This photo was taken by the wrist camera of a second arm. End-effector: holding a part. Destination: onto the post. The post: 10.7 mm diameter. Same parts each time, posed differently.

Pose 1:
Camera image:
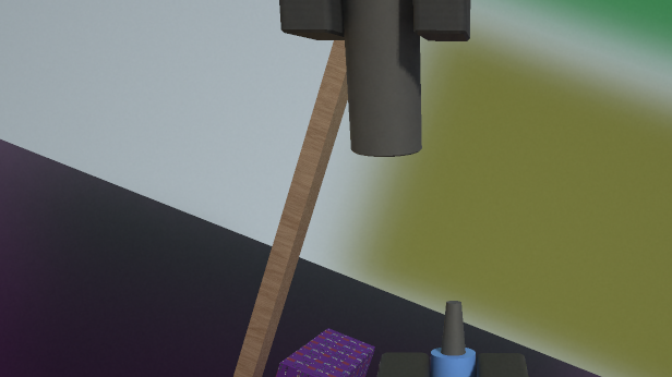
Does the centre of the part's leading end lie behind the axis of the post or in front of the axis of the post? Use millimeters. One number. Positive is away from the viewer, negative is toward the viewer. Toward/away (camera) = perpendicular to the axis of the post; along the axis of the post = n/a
2.0

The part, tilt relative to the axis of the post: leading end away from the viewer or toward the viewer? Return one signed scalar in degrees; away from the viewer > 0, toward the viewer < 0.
12

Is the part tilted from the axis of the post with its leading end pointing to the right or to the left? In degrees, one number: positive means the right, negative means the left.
1

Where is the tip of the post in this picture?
[453, 302]

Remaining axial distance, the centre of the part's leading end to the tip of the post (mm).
31.3 mm

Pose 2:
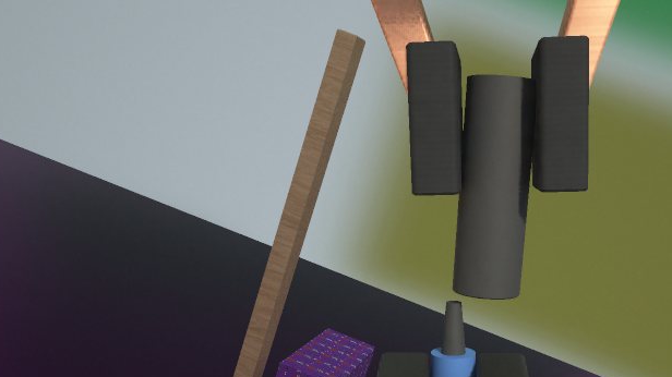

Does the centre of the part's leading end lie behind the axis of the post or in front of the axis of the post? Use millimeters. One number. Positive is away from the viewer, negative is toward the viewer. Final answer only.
1.9

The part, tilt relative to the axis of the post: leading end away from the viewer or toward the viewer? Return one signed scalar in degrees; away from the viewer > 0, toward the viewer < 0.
0

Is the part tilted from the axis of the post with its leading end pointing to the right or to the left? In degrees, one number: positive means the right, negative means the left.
-3

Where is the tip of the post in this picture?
[453, 302]

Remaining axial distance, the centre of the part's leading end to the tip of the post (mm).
1.8 mm

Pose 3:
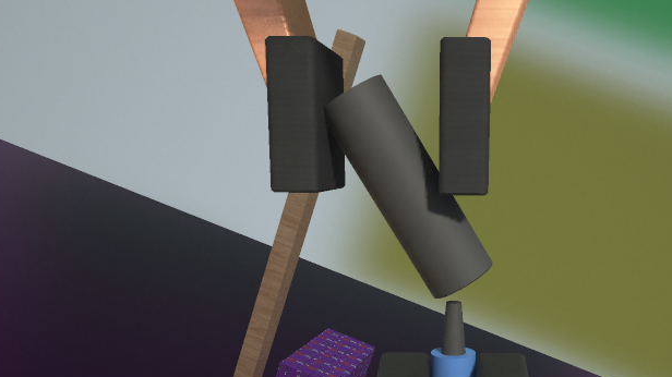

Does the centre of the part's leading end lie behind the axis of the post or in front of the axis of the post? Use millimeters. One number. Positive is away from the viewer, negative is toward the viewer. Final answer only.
-0.2

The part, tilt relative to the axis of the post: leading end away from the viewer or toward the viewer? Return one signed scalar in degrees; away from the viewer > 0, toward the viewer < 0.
2

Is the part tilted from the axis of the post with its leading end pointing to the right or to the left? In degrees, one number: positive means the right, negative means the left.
32

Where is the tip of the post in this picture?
[453, 302]

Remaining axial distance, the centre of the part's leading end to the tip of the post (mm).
4.7 mm
